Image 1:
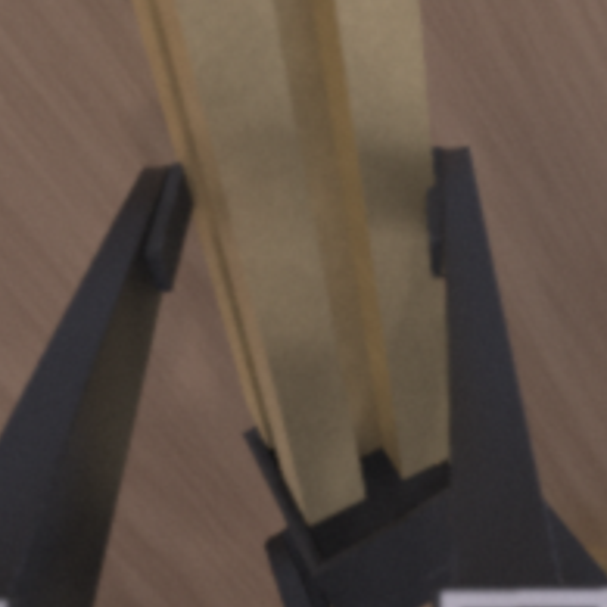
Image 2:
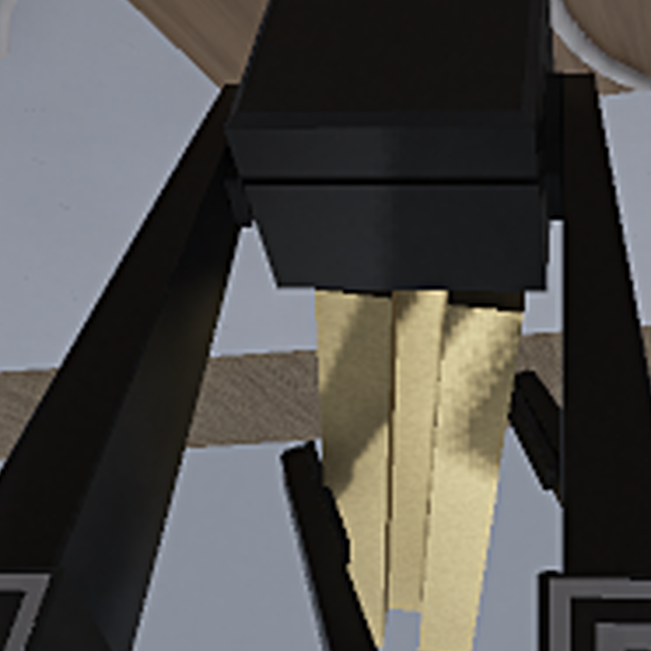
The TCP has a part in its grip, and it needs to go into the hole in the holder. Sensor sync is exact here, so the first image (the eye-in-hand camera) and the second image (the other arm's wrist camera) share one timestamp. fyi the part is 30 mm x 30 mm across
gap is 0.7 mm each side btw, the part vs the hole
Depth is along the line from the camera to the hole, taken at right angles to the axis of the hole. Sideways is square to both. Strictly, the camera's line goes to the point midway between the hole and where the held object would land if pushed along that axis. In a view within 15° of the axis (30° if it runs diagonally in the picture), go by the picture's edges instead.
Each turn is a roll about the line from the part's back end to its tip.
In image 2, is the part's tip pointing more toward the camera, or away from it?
toward

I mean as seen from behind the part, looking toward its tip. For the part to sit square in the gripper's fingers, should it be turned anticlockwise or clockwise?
clockwise

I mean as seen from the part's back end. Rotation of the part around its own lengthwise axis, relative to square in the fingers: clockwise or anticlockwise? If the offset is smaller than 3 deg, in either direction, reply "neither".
anticlockwise

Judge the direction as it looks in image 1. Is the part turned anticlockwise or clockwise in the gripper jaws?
anticlockwise

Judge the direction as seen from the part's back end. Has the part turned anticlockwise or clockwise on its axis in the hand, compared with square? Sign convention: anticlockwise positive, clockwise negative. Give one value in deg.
28
